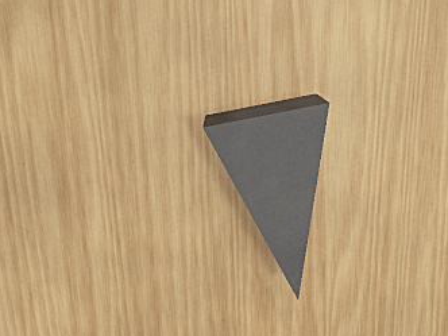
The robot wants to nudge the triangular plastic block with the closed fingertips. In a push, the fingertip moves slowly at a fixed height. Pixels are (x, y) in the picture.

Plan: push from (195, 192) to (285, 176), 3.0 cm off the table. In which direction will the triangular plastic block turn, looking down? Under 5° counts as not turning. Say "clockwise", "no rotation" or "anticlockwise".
no rotation
